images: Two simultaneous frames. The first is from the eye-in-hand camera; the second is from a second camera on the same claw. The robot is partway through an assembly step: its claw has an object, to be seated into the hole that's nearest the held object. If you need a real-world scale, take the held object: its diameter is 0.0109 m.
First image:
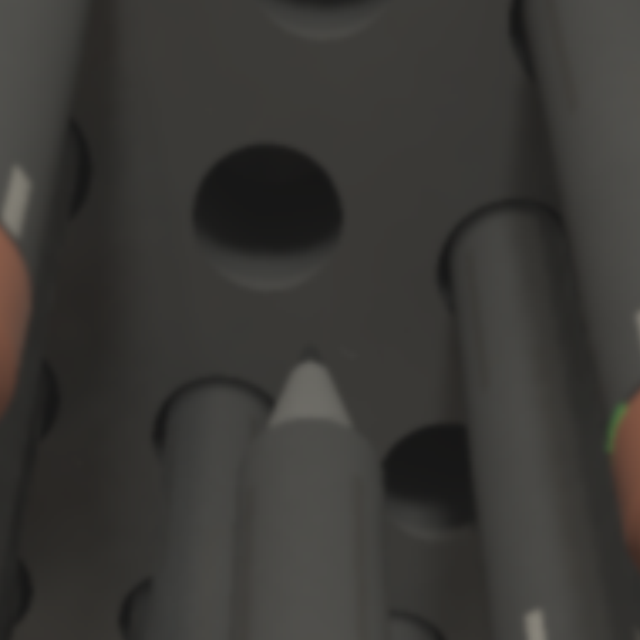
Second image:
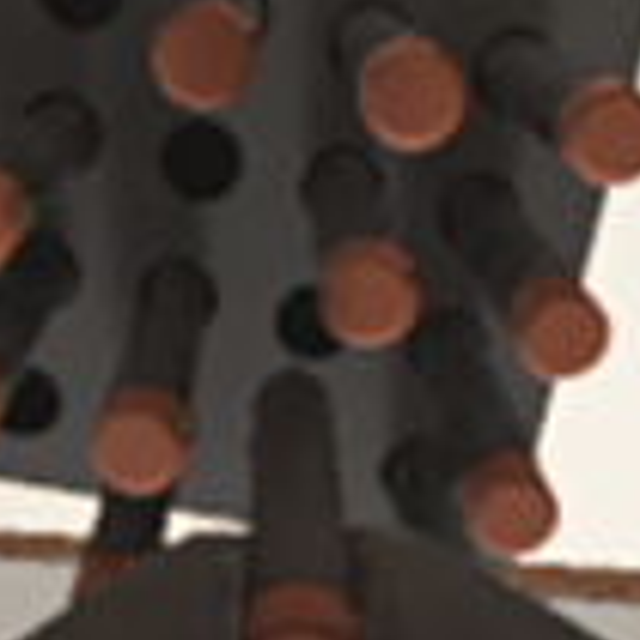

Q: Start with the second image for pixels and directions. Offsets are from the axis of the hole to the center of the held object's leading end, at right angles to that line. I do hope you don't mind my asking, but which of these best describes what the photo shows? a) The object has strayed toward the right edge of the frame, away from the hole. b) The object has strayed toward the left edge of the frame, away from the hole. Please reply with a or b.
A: b

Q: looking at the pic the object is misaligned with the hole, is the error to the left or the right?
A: to the left
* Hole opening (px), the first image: (267, 218)
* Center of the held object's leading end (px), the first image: (309, 350)
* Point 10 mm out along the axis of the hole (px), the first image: (266, 271)
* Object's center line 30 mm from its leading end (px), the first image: (309, 564)
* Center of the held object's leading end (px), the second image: (292, 366)
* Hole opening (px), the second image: (314, 322)
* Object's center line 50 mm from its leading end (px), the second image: (295, 485)
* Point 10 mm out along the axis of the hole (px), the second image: (315, 338)
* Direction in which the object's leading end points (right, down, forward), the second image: [0.01, -0.35, 0.94]
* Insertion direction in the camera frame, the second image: [0.01, -0.35, 0.94]
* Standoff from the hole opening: 24.2 mm
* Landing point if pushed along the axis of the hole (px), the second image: (291, 325)
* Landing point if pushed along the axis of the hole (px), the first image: (309, 215)
